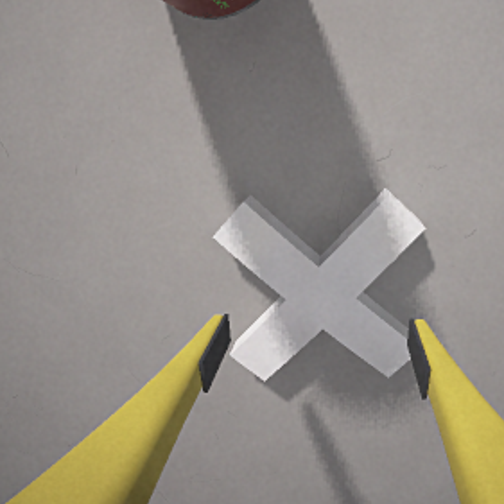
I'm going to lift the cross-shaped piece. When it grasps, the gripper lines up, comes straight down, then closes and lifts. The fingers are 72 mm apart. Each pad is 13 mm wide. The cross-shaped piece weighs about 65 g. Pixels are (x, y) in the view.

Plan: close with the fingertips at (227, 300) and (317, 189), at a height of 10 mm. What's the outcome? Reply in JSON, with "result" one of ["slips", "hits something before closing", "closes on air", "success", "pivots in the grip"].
{"result": "success"}
